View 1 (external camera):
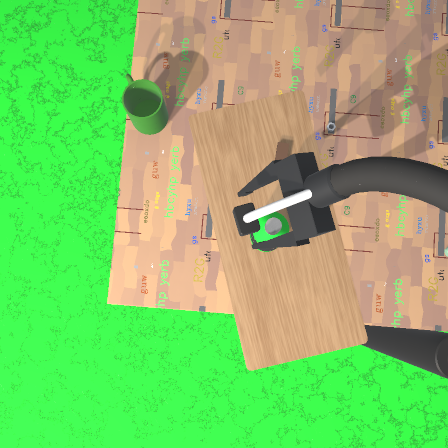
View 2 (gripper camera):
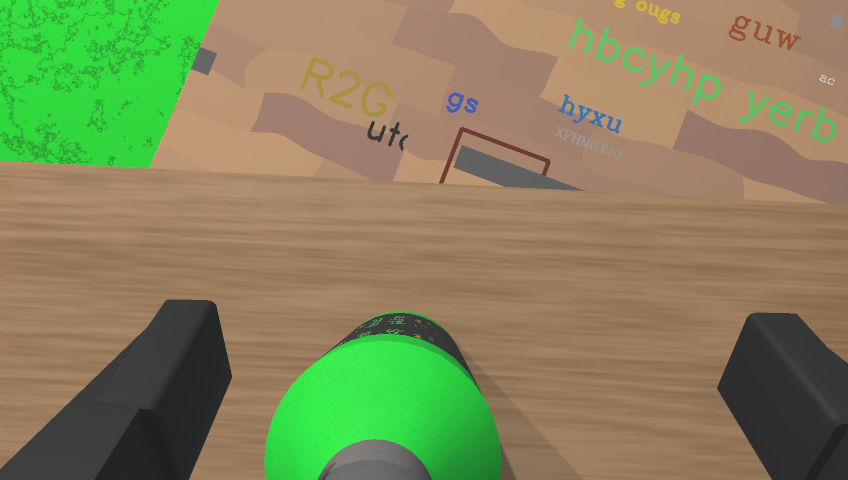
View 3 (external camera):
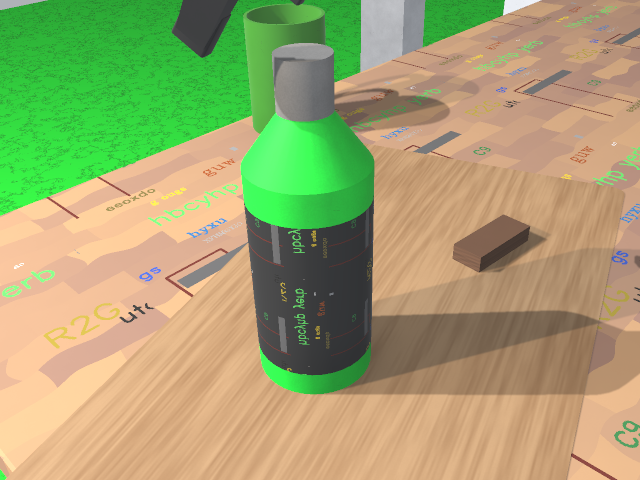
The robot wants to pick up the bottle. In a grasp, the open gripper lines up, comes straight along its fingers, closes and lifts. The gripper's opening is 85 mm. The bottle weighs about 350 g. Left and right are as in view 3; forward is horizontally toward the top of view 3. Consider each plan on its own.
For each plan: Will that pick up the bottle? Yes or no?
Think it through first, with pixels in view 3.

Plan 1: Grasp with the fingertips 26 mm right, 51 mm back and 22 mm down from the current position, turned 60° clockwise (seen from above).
Open fingertips: (199, 102) and (391, 89)
Their height above the table: 169 mm
Way in: clear.
The fingers overlap it by 5 mm from their tips.
They only catch its edge, so the first finger pushes it aside.
Answer: No

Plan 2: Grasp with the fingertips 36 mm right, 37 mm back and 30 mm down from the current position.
Open fingertips: (279, 136) and (354, 71)
Their height above the table: 161 mm
Way in: clear.
The fingers overlap it by 20 mm from their tips.
Width at the pads: 27 mm
Once gripped, the pads press on it about 10° from head-on.
Weight: about 350 g
Center of mass: (311, 251)
The pads can hold that.
Answer: Yes

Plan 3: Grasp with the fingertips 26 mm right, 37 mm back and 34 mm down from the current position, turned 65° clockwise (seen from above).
Open fingertips: (209, 111) and (390, 105)
Their height above the table: 157 mm
Way in: clear.
The fingers overlap it by 27 mm from their tips.
Width at the pads: 27 mm
Once gripped, the pads press on it head-on.
Weight: about 350 g
Center of mass: (311, 251)
The pads can hold that.
Answer: Yes

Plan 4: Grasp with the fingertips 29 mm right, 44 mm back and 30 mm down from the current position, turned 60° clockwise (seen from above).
Open fingertips: (211, 112) and (397, 100)
Their height above the table: 161 mm
Way in: clear.
The fingers overlap it by 18 mm from their tips.
Width at the pads: 26 mm
Once gripped, the pads press on it about 15° from head-on.
Weight: about 350 g
Center of mass: (311, 251)
The pads can hold that.
Answer: Yes

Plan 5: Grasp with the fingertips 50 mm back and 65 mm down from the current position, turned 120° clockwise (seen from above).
Open fingertips: (205, 152) and (296, 218)
Their height above the table: 126 mm
Way in: clear.
The fingers overlap it by 4 mm from their tips.
They meet a corner or a slope.
That's too steep for friction to hold.
Answer: No
